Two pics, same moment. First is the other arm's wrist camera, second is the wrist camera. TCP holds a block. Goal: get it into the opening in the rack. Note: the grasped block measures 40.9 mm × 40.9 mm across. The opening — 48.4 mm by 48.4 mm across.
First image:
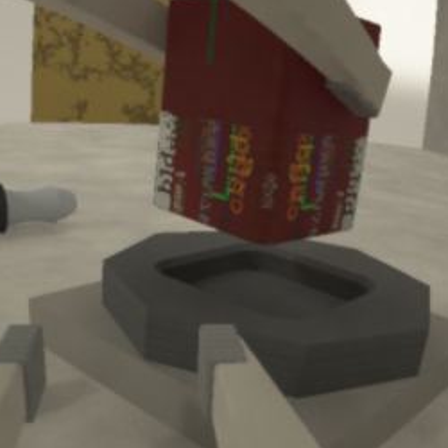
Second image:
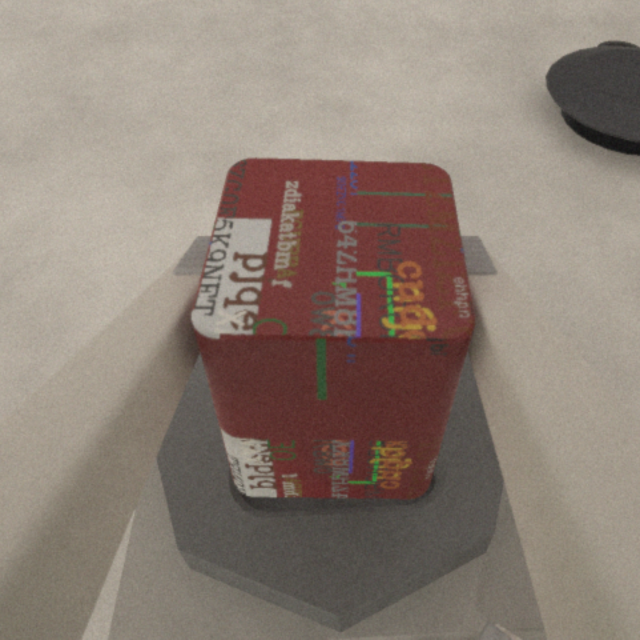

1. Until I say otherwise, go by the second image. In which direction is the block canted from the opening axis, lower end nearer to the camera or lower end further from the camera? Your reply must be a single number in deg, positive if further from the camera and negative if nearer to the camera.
0

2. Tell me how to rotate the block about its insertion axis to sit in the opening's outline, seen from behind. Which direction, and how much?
Counterclockwise, 3 degrees

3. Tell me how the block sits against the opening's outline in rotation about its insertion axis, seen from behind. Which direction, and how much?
Clockwise, 3 degrees

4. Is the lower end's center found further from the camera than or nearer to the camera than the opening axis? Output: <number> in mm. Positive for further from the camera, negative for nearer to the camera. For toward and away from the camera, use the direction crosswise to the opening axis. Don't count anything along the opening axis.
-9.5

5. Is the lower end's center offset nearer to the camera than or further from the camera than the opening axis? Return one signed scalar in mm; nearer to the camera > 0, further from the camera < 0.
9.5

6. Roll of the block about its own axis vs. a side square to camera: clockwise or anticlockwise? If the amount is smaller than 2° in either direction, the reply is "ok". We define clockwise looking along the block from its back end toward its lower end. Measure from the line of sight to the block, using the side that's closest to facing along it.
ok

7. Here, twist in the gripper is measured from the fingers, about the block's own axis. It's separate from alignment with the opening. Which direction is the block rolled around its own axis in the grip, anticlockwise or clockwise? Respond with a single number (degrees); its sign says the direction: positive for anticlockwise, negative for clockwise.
0

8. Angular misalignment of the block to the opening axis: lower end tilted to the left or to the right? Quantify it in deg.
2° left

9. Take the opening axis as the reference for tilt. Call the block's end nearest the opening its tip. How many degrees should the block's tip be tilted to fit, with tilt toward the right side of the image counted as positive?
2°
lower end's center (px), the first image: (254, 215)
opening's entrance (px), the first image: (268, 274)
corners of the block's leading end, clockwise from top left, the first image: (148, 204), (248, 193), (356, 229), (262, 246)
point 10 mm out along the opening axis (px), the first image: (272, 240)
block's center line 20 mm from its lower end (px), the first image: (263, 141)
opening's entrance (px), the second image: (336, 409)
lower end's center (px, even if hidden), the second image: (334, 407)
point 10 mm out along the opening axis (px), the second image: (335, 389)
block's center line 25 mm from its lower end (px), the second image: (335, 342)
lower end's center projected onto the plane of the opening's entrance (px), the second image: (336, 444)
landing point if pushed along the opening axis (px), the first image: (247, 280)
